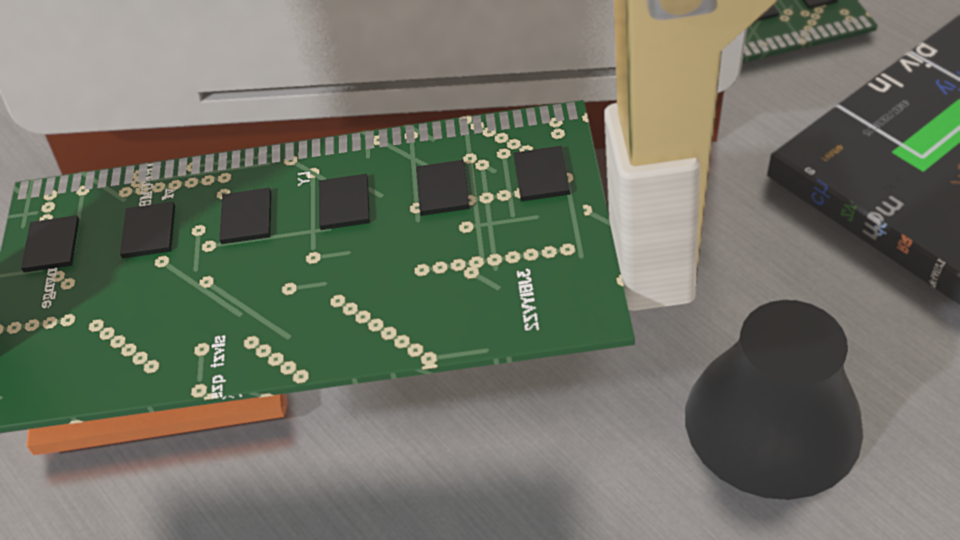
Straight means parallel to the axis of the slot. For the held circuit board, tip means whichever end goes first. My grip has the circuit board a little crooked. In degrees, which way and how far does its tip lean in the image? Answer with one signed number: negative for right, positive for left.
3°

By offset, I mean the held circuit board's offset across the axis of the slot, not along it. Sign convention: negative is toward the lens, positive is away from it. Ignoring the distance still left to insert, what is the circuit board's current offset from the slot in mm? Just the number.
-15.6

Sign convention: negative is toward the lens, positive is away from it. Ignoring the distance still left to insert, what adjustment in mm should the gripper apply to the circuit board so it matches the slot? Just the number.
15.6

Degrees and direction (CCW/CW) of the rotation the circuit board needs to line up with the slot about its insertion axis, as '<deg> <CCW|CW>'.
4 CW

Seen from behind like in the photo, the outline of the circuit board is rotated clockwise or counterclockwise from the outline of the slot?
counterclockwise

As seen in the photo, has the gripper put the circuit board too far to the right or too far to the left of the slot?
It has put it too far to the left.

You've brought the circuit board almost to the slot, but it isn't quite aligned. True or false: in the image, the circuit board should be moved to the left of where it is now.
False
